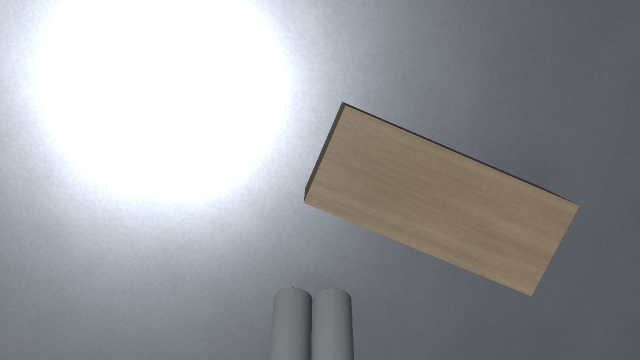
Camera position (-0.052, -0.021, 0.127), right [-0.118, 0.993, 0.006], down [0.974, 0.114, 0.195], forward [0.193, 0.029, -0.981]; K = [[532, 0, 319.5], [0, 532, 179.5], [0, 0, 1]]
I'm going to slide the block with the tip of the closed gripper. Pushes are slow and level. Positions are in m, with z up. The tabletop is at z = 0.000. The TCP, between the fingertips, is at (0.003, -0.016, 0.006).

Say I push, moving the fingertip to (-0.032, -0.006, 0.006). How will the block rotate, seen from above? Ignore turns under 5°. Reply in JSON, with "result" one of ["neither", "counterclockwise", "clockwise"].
{"result": "clockwise"}

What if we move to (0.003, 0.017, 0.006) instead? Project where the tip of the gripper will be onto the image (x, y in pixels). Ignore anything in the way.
(442, 317)
